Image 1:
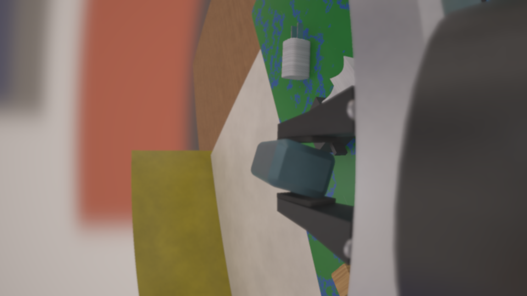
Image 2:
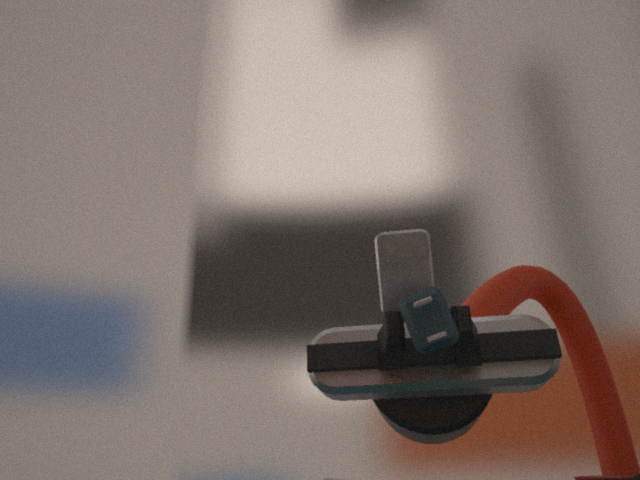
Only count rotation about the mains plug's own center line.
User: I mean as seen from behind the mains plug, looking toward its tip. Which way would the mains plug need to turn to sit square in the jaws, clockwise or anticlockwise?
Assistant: anticlockwise

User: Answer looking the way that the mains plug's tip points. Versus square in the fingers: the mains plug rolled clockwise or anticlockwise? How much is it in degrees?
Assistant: 17° clockwise

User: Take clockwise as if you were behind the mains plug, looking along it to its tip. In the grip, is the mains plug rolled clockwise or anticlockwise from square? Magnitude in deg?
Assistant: 17° clockwise

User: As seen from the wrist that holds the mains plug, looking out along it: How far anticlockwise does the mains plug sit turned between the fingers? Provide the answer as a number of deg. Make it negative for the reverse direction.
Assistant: -17
